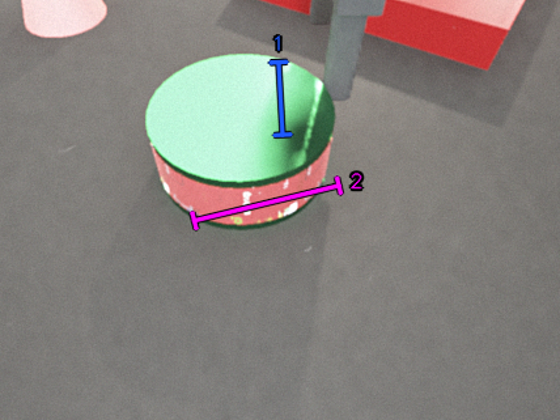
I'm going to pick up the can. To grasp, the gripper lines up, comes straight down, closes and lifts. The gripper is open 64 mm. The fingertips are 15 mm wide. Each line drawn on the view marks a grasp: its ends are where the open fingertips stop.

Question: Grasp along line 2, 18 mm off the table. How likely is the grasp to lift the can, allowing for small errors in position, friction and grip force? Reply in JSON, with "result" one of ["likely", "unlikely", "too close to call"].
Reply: {"result": "unlikely"}
